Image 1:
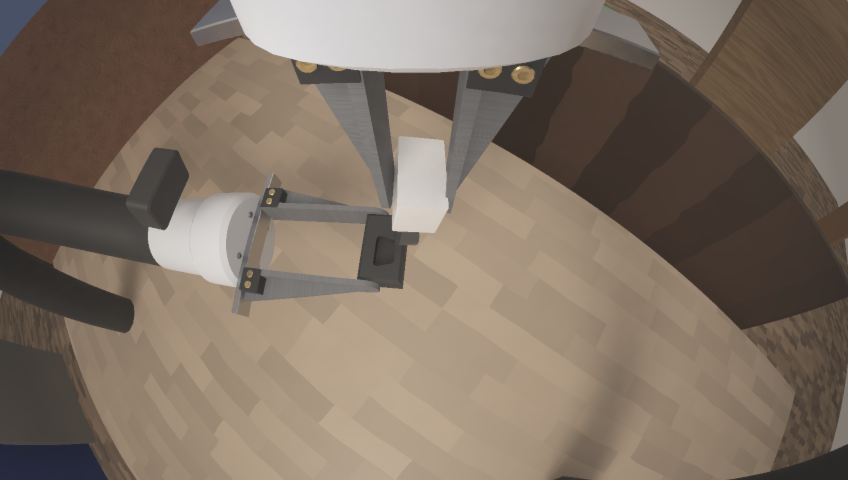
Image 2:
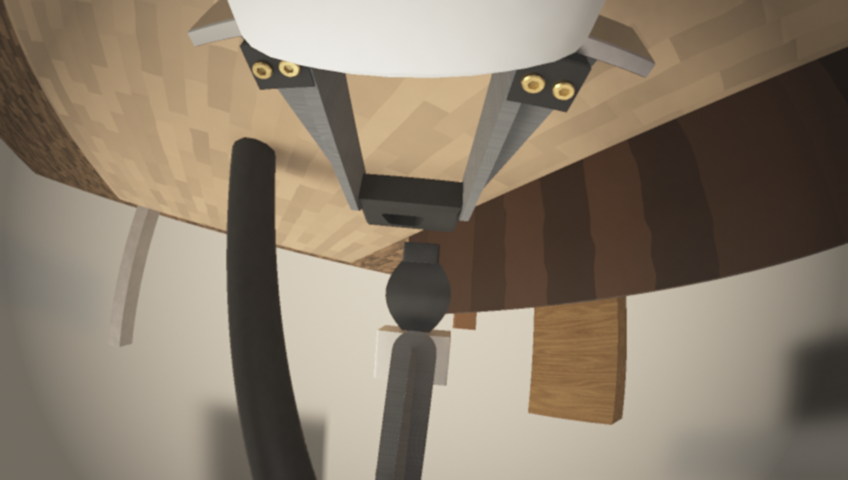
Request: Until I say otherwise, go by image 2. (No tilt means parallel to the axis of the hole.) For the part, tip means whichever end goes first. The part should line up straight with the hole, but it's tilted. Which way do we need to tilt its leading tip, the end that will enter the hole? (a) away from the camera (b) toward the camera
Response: a
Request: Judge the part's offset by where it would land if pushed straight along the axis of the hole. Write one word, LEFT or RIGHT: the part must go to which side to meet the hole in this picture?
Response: LEFT
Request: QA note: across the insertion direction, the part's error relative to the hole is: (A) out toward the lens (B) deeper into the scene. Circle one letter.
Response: B
